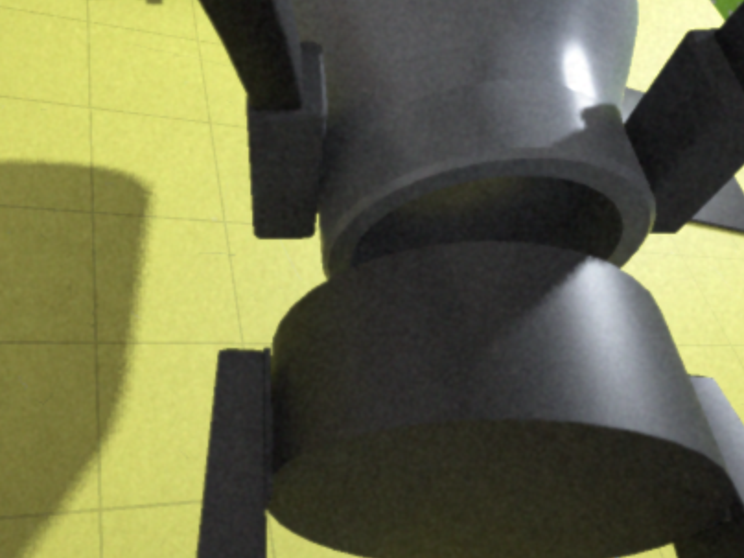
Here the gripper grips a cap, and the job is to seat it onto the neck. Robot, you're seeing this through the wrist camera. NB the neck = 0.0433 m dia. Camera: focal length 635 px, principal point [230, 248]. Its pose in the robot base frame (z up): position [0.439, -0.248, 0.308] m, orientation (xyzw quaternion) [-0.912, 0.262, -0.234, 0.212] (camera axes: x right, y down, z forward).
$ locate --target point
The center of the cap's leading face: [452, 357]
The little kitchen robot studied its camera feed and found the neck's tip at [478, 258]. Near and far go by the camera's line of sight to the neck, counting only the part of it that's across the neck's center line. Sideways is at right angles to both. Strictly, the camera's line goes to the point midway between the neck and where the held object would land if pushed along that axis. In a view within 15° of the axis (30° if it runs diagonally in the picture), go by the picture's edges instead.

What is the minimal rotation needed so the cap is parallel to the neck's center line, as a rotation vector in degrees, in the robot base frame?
[4, -3, 6]

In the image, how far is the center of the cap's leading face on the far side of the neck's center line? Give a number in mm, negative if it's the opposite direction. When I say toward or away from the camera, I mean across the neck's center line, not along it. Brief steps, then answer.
Leading end at [452, 357], neck at [478, 258]
Gap along the axis ≈ 12.8 mm
Pushed straight on, it lands at [437, 276]
Its miss has a component of 10.7 px farther from the camera
Scale that way ≈ 3.55 px/mm
Offset = 10.7 / 3.55 = 3.0 mm
Answer: 3.0

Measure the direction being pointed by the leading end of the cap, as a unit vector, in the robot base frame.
[0.70, 0.71, -0.09]

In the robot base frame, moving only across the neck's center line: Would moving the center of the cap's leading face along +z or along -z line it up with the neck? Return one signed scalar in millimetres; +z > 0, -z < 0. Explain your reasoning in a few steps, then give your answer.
Move right ≈ 5.9 mm, along [0.60, -0.47, 0.65]
Move farther from the camera ≈ -3.0 mm, along [0.50, -0.42, -0.76]
z: 5.9 × 0.65 + -3.0 × -0.76 = 6.1 mm
Answer: 6.1

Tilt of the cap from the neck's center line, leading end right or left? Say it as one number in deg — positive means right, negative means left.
1

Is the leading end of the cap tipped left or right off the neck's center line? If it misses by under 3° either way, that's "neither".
neither

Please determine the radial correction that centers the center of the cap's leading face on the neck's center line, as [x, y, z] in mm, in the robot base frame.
[2.0, -1.5, 6.2]

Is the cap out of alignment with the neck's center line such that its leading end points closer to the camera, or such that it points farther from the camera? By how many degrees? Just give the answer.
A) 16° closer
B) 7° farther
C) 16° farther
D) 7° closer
B

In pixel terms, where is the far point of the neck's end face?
[488, 322]

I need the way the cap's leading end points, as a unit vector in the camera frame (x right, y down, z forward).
[0.09, -0.77, 0.64]

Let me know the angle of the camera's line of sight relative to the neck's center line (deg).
59

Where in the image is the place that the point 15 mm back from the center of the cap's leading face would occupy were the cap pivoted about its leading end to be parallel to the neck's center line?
[474, 472]

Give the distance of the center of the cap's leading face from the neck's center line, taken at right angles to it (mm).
6.7
